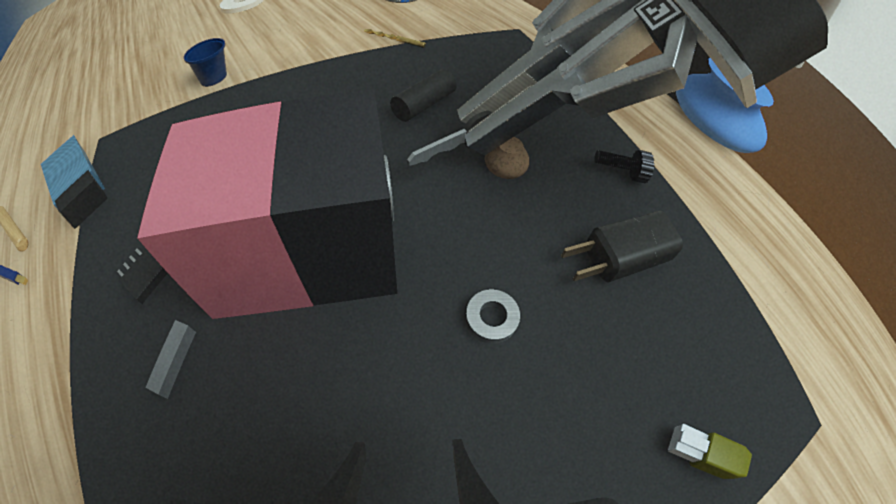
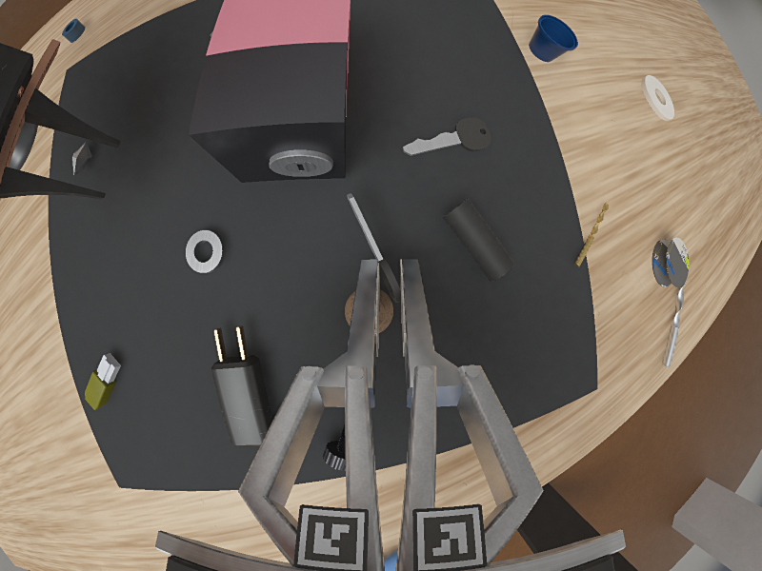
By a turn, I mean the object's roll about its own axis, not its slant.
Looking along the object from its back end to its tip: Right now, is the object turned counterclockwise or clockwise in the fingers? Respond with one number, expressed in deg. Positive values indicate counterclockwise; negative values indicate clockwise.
-7
